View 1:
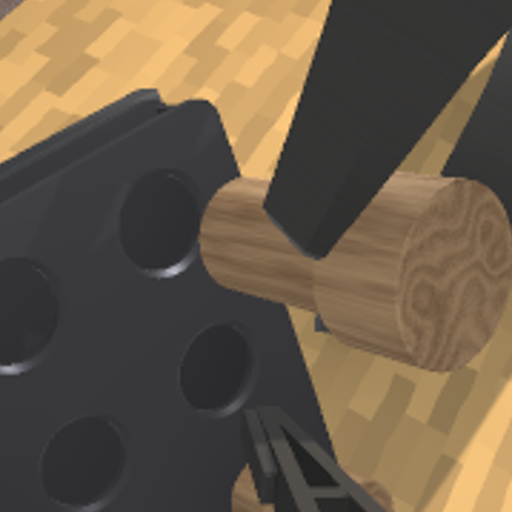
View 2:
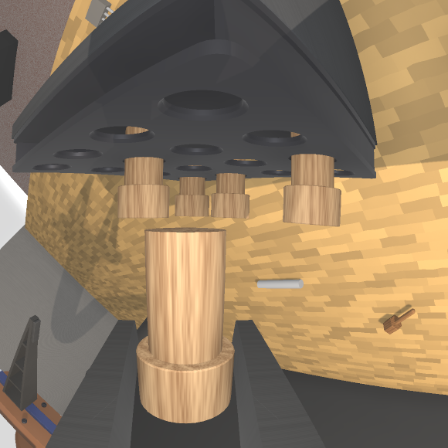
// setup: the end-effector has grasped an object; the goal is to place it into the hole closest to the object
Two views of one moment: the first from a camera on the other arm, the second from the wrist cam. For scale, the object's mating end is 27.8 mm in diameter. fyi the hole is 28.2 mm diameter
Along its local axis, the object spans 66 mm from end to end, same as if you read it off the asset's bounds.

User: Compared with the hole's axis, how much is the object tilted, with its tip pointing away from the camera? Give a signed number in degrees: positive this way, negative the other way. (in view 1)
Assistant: -1
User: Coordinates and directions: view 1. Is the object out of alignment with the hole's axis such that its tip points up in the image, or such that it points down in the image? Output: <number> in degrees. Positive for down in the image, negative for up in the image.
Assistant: 0
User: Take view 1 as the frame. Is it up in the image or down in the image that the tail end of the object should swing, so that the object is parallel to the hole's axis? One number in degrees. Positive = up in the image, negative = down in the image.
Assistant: 0
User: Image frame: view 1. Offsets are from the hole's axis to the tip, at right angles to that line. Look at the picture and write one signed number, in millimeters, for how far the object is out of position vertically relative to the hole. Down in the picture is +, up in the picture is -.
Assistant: -1.5 mm
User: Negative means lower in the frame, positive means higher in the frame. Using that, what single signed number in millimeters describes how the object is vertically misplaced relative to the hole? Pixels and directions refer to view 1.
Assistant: +1.5 mm
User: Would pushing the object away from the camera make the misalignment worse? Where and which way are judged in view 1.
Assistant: No
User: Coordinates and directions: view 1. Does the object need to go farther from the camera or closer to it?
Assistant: Farther from the camera, by 5.5 mm.
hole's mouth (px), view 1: [163, 223]
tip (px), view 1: [245, 233]
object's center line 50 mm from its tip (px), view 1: [399, 264]
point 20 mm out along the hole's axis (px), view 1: [204, 231]
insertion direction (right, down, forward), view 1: [-0.49, -0.12, 0.87]
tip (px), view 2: [185, 229]
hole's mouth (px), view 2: [203, 107]
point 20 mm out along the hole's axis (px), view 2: [202, 161]
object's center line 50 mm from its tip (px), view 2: [185, 361]
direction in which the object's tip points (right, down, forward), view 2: [0.00, -0.97, -0.22]
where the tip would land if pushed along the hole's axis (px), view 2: [186, 106]
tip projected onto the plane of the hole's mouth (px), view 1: [148, 215]
